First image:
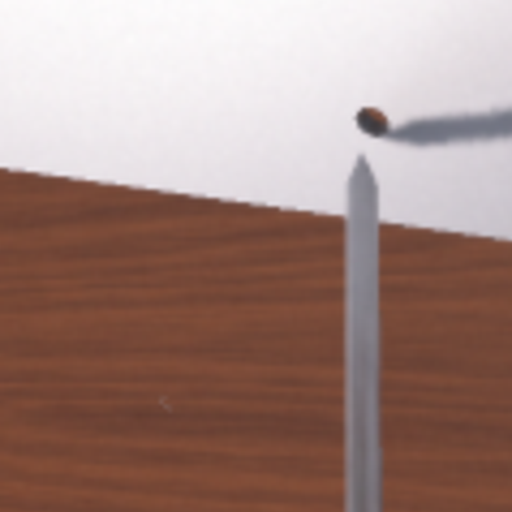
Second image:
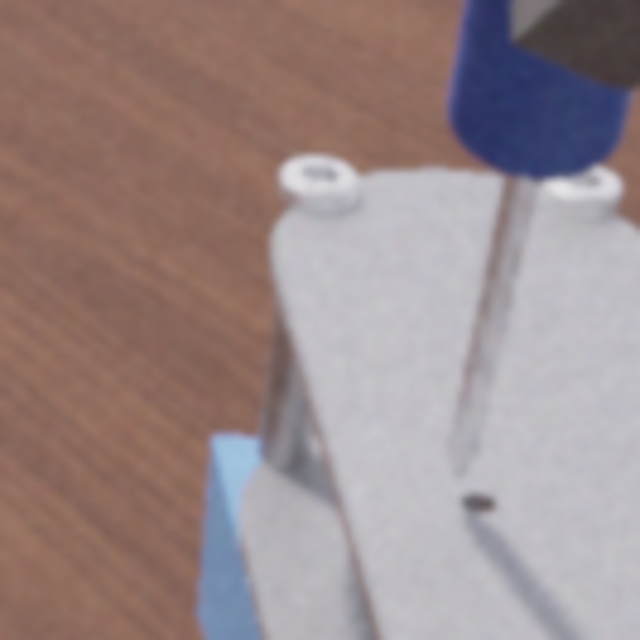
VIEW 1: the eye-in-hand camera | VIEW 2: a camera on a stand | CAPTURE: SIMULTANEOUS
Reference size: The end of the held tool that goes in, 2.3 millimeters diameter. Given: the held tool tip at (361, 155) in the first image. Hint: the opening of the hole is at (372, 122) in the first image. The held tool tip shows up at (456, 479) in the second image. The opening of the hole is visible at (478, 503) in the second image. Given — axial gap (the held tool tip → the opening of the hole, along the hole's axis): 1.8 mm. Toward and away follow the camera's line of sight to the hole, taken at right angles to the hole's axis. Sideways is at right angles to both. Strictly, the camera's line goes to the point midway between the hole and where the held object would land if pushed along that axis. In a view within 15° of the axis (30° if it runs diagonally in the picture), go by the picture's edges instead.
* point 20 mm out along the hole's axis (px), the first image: (266, 291)
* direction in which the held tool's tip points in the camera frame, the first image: [0.00, -0.75, 0.66]
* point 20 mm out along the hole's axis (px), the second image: (518, 267)
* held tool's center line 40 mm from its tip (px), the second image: (534, 117)
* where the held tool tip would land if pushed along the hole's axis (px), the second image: (453, 499)
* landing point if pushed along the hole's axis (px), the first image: (370, 141)
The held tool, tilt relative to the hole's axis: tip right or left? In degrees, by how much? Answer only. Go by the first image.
left, 20°
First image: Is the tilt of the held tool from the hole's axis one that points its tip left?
yes
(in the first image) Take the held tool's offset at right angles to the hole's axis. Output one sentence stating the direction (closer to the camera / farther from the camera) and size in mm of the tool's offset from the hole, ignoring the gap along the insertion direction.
The tool is 1.8 mm farther from the camera.
